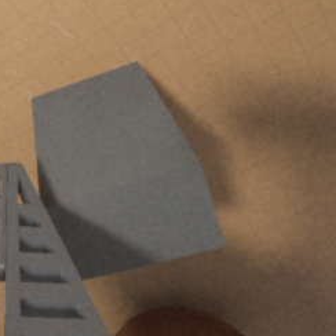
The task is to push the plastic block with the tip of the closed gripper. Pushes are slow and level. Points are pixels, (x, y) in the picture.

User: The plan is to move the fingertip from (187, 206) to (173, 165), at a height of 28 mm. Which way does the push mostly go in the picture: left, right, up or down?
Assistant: up

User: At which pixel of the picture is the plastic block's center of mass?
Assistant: (112, 159)

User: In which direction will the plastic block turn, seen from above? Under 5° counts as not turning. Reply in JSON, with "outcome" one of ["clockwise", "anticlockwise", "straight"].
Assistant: {"outcome": "anticlockwise"}
